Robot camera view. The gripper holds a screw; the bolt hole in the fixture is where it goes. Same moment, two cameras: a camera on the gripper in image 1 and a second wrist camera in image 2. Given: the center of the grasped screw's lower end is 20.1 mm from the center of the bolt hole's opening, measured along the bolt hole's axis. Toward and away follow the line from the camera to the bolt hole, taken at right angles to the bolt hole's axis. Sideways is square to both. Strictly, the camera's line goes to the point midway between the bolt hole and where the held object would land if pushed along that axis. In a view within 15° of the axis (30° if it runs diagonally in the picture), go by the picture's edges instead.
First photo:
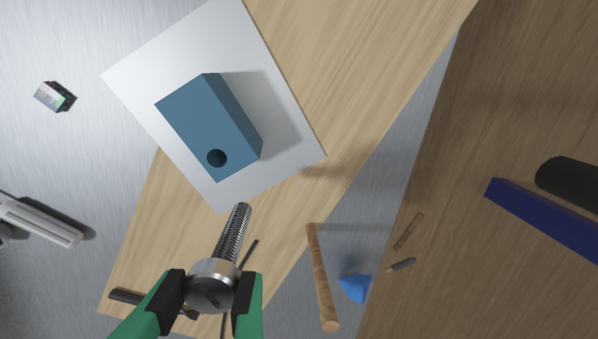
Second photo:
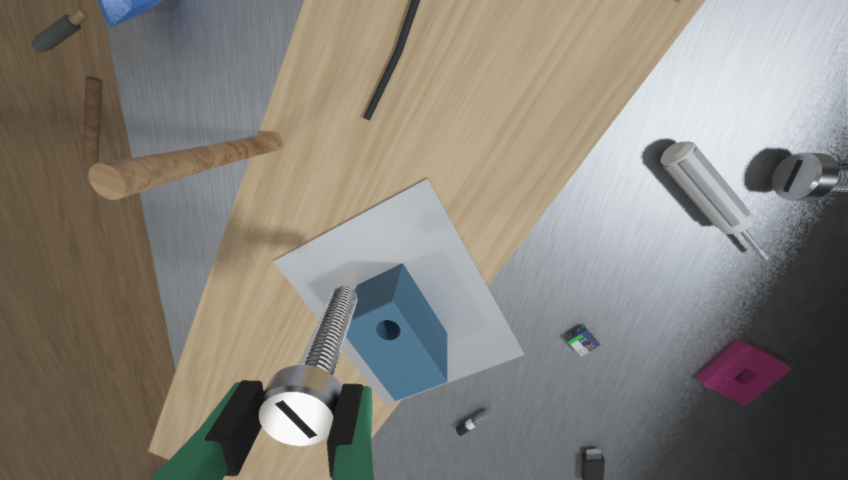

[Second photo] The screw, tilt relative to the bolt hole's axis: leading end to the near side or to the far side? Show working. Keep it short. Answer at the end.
Leading end at (344, 296)
50 mm back along its center line: (321, 355)
If it were straight, that would be at (313, 355)
The difference has a component of 2.3 px to the near side
At about 1.65 px/mm, that's 2.3 / 1.65 = 1.4 mm
Its rear end leans asin(1.4 / 50) = 2° that way, so its leading end points to the far side
Answer: far side
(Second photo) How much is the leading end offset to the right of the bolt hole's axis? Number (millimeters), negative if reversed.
-33.5
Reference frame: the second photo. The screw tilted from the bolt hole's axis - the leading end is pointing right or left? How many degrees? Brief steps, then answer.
Leading end at (344, 296)
50 mm back along its center line: (321, 355)
If it were straight, that would be at (313, 355)
The difference has a component of 7.4 px right
At about 2.21 px/mm, that's 7.4 / 2.21 = 3.3 mm
Its rear end leans asin(3.3 / 50) = 4° that way, so its leading end points left
Answer: 4 degrees left
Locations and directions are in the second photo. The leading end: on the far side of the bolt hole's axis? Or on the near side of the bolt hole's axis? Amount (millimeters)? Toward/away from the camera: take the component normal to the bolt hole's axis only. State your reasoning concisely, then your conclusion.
The second photo: leading end at (344, 296), bolt hole at (388, 330)
The first photo: leading end at (243, 209), bolt hole at (216, 158)
Let g be the gap along the axis, d the offset away from the second photo's camera, and s the offset to the right in the second photo
s ≈ -33.5 mm
In the second photo it looks -12.7 mm out along the axis: 0.63 g + 0.77 d + 0.09 s = -12.7
In the first photo it looks 24.1 mm out along the axis: 0.41 g - 0.87 d + 0.28 s = 24.1
Solving: g = 20.1 mm, d = -29.0 mm
Answer: 29.0 mm to the near side
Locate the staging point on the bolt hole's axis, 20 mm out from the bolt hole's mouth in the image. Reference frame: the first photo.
(210, 167)
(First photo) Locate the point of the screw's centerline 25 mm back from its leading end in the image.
(236, 227)
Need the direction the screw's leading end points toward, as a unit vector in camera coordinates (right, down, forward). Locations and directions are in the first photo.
[-0.01, -0.39, 0.92]
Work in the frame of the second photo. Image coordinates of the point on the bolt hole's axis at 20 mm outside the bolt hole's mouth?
(383, 350)
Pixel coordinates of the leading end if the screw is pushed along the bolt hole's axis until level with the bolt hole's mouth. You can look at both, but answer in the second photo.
(353, 279)
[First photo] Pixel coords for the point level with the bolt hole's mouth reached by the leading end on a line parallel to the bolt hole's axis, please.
(246, 197)
